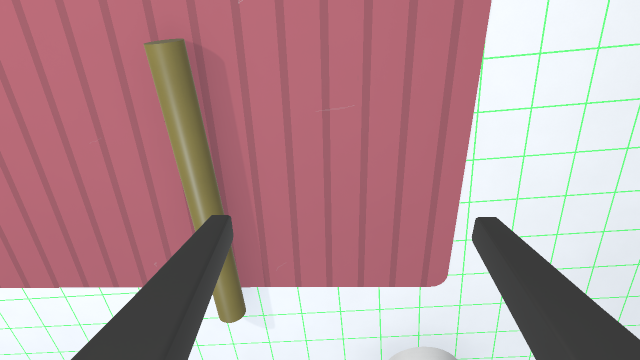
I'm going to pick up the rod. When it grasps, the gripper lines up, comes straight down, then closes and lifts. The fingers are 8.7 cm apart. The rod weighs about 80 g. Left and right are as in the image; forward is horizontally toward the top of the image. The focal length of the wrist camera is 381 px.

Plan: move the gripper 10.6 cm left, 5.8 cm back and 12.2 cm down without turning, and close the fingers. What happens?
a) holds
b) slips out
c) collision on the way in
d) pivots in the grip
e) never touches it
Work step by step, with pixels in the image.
Open fingertips: (133, 196) and (253, 197)
Their height above the table: 0.8 cm
Way in: clear.
The fingers overlap it by 1.4 cm from their tips.
Width at the pads: 2.3 cm
Once gripped, the pads press on it head-on.
Weight: about 80 g
Center of mass: (204, 201), 0.2 cm horizontally from the middle of where it's gripped
The pads can hold that.
Answer: a

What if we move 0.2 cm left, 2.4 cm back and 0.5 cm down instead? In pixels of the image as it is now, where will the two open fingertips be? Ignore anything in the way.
(236, 267) and (452, 269)
